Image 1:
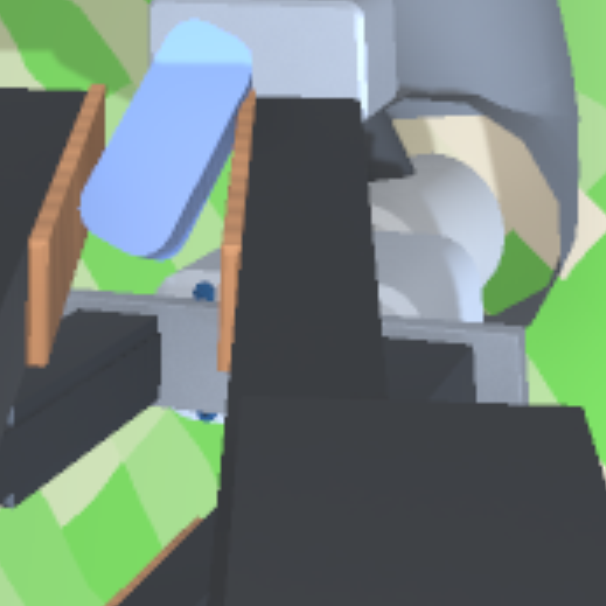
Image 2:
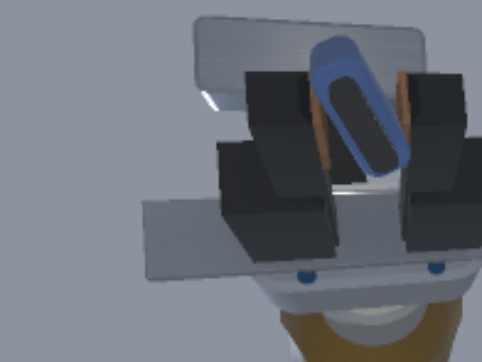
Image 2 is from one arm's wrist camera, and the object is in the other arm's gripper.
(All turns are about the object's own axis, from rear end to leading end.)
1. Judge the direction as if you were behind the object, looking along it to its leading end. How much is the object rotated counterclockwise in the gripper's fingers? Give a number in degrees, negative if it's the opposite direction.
-25

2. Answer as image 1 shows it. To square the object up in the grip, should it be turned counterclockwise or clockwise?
counterclockwise

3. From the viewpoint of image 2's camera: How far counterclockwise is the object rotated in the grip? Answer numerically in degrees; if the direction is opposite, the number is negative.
25
